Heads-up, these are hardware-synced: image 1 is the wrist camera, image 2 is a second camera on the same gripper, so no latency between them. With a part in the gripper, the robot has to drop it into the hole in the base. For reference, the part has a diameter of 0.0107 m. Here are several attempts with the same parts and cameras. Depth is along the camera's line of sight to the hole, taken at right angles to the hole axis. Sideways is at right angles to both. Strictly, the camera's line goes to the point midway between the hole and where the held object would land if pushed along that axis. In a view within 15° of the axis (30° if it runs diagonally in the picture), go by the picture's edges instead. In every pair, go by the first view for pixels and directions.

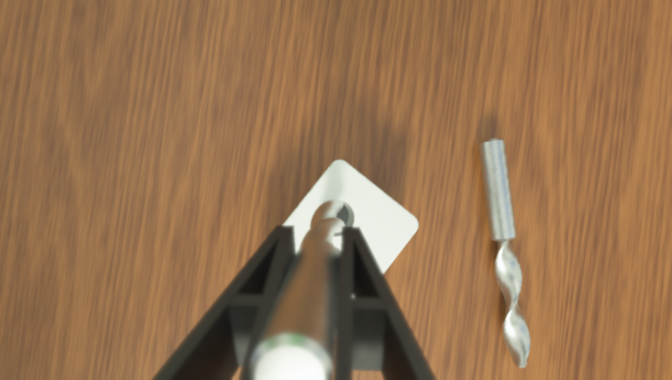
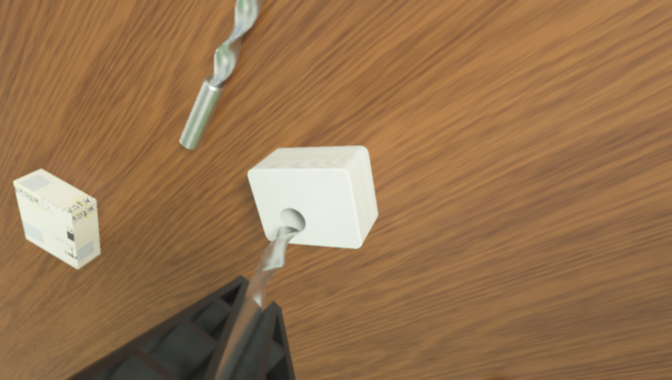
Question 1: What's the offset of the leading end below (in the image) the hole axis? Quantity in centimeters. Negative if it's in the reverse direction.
-0.30
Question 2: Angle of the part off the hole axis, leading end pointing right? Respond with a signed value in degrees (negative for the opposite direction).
5.9
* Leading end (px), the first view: (330, 210)
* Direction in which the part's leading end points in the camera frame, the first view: [0.04, -0.17, 0.98]

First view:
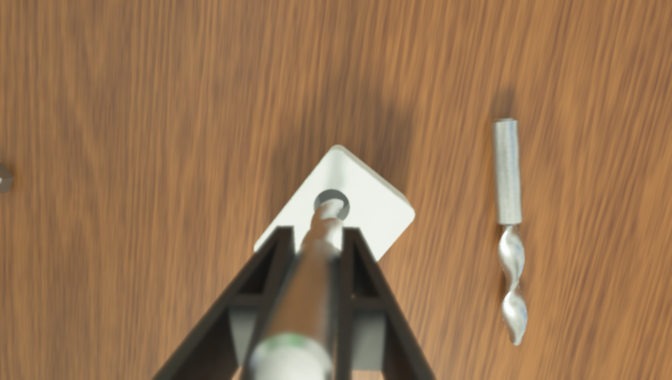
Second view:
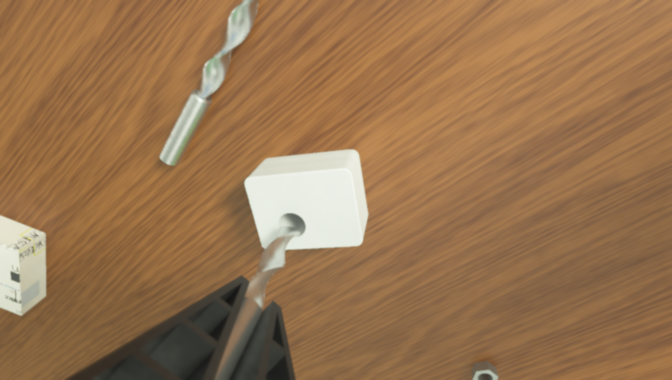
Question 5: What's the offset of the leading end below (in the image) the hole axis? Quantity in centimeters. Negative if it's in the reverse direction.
0.00
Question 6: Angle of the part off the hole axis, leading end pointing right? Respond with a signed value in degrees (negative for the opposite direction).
0.0
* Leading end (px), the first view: (330, 210)
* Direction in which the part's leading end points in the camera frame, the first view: [0.04, -0.17, 0.98]

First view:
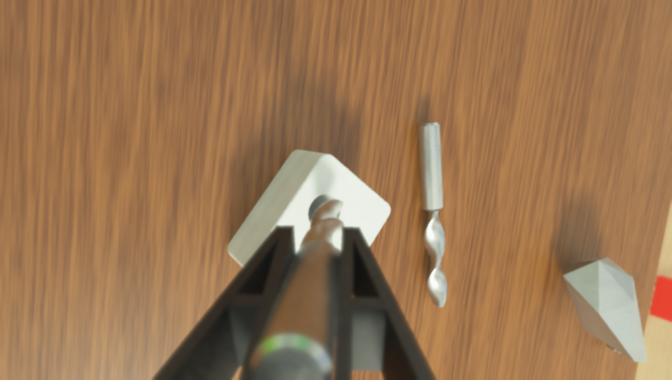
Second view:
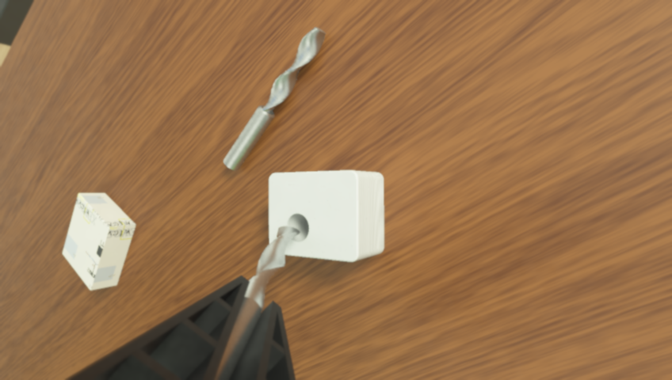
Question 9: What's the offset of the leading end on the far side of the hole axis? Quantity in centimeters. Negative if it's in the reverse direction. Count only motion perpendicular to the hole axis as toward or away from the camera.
-0.08
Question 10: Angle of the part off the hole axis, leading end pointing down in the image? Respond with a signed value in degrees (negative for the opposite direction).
-13.2
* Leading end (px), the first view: (330, 210)
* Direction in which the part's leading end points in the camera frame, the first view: [0.04, -0.17, 0.98]

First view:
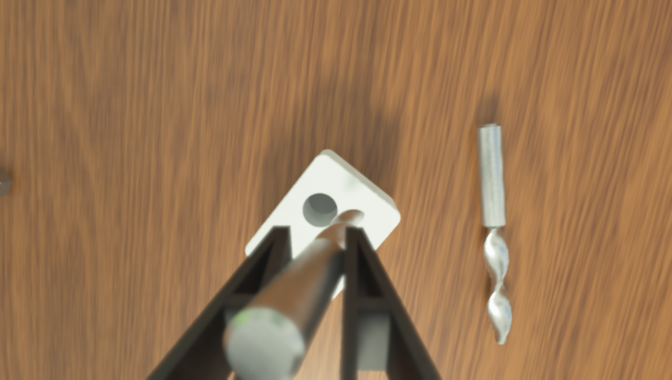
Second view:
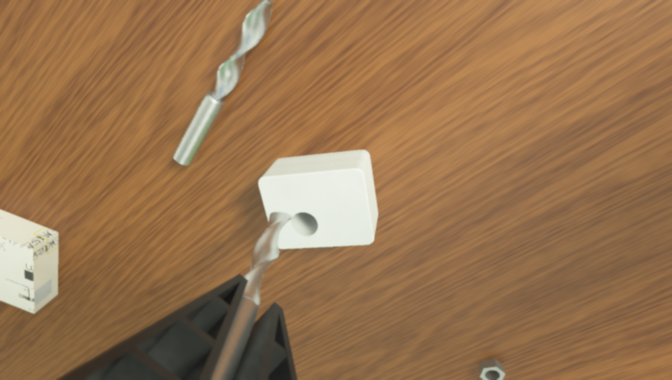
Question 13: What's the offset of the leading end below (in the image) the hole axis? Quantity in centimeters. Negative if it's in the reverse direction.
0.14
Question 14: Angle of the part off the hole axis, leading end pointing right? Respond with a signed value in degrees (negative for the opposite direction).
6.8
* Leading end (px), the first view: (352, 220)
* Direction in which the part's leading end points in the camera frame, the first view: [0.16, -0.10, 0.98]
